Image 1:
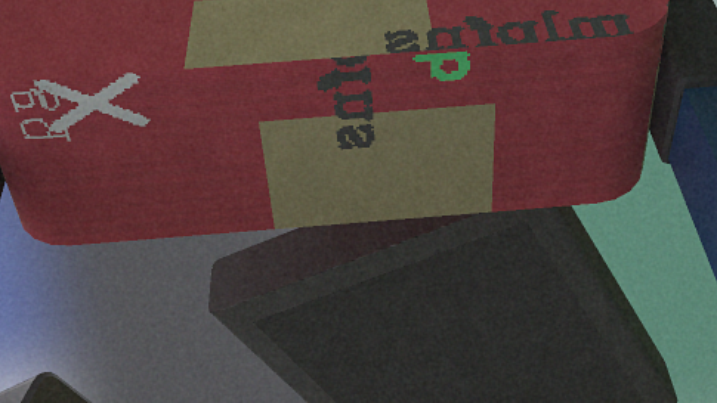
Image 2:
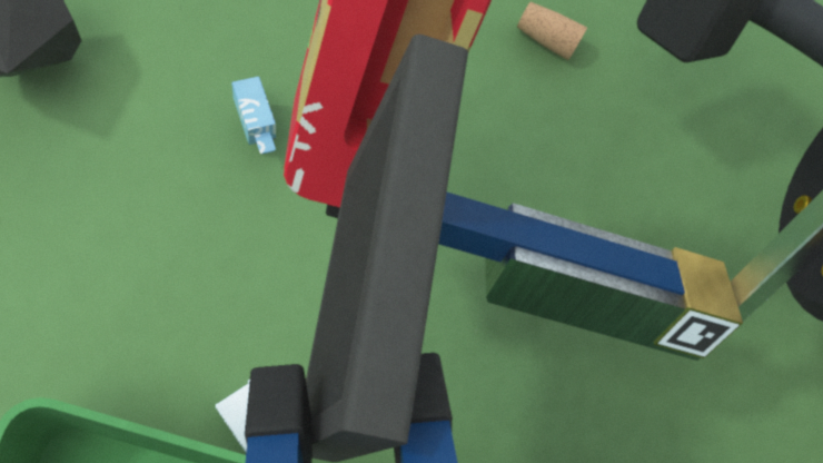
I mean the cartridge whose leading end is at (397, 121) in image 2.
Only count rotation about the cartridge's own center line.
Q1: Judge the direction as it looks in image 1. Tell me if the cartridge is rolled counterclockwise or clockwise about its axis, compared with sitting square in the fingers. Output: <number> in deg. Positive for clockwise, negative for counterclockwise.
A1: -14.7
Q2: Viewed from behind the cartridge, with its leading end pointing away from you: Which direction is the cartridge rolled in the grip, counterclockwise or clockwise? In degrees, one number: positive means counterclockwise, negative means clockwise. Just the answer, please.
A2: -14.7
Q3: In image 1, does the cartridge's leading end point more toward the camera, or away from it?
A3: toward
